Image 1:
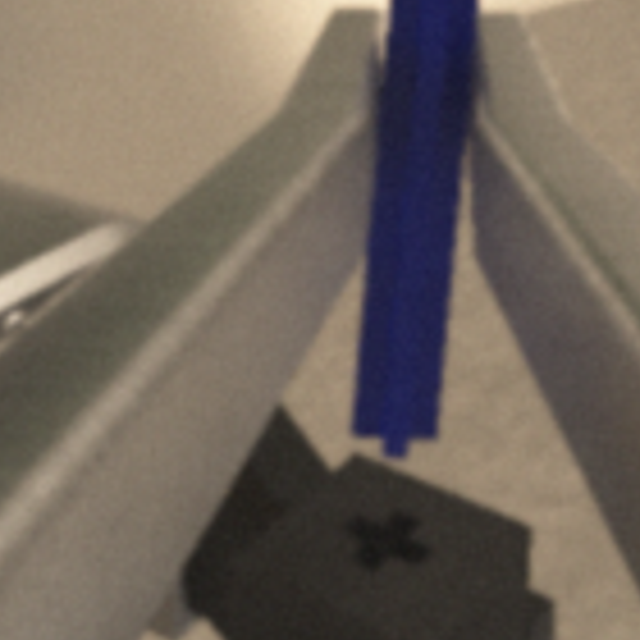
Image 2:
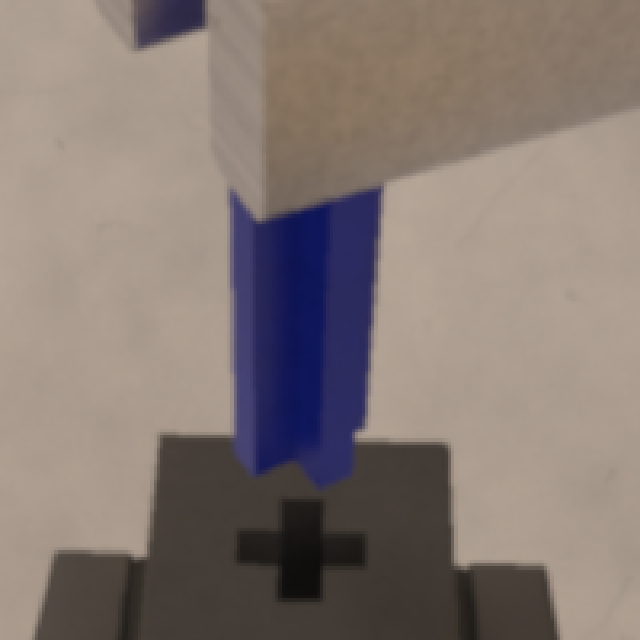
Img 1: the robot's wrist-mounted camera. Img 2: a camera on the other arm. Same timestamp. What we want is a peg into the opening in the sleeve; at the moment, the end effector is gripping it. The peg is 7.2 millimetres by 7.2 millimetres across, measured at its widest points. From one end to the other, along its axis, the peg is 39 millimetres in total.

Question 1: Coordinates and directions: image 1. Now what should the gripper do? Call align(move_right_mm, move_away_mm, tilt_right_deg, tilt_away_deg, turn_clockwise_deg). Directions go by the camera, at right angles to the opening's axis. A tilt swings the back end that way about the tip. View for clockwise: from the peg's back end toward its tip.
align(-0.1, -0.2, -2, 1, 33)
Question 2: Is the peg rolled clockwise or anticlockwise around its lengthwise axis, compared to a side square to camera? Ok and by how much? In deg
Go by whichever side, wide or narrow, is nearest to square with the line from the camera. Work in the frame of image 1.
anticlockwise, 4°
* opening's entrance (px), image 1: (385, 540)
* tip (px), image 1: (393, 436)
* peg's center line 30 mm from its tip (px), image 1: (425, 86)
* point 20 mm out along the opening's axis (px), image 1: (399, 310)
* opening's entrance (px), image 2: (301, 549)
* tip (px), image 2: (300, 447)
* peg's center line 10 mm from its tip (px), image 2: (304, 308)
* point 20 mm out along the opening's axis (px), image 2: (308, 299)
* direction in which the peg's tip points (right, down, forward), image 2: [-0.02, 0.63, 0.77]
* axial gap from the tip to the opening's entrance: 9.0 mm
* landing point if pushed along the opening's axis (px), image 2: (297, 548)
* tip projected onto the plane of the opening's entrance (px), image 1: (387, 538)
